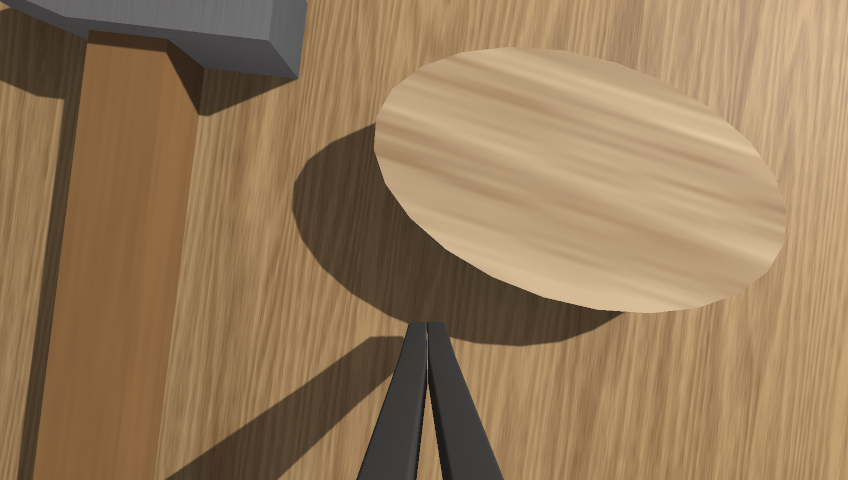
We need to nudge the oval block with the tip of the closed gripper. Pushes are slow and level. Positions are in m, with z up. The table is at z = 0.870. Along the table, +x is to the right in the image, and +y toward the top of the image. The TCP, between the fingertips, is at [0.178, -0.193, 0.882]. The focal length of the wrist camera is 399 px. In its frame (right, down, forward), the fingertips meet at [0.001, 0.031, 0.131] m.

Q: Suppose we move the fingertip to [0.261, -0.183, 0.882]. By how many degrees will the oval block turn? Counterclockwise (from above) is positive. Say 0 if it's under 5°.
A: 0

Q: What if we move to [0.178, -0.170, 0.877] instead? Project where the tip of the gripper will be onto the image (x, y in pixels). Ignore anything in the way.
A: [426, 265]
